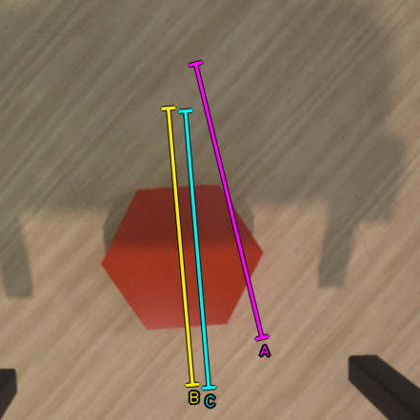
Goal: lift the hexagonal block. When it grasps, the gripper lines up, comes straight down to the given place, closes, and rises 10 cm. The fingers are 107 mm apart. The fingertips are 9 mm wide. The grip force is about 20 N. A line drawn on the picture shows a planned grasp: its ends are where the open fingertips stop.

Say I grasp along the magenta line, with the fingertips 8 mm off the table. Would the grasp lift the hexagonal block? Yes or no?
No
